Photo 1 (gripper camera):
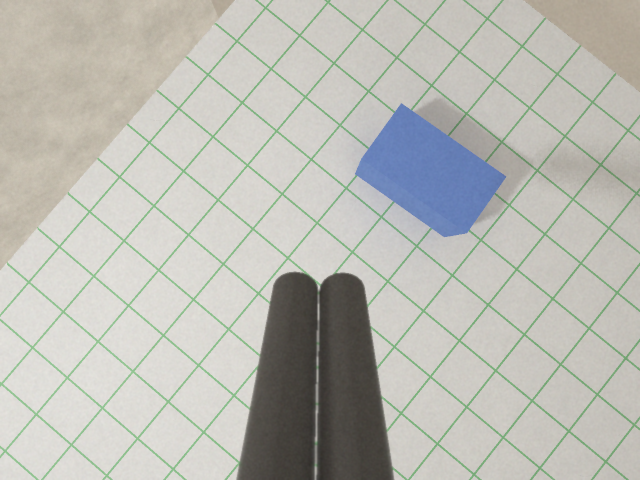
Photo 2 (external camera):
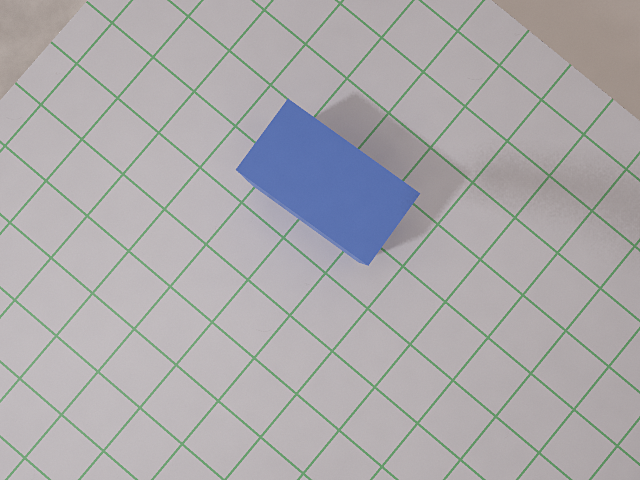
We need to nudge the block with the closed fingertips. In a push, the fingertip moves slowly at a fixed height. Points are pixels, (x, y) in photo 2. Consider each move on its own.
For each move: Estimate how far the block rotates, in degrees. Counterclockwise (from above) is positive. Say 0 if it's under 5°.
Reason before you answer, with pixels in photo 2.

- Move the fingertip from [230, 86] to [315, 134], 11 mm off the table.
Center of mass: [327, 189]
Looking along the push, its line passes 26 mm left of the center of mass.
Pushing on the left turns it clockwise.
Answer: -12

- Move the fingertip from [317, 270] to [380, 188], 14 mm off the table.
Center of mass: [327, 189]
Looking along the push, its line passes 23 mm right of the center of mass.
Pushing on the right turns it counterclockwise.
Answer: 52

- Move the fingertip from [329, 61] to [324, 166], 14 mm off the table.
Center of mass: [327, 189]
Looking along the push, its line passes 2 mm right of the center of mass.
The fingertip meets that side 33° from head-on, so it slides along it, and the force ends up right of the center of mass.
That turns it counterclockwise.
Answer: 34
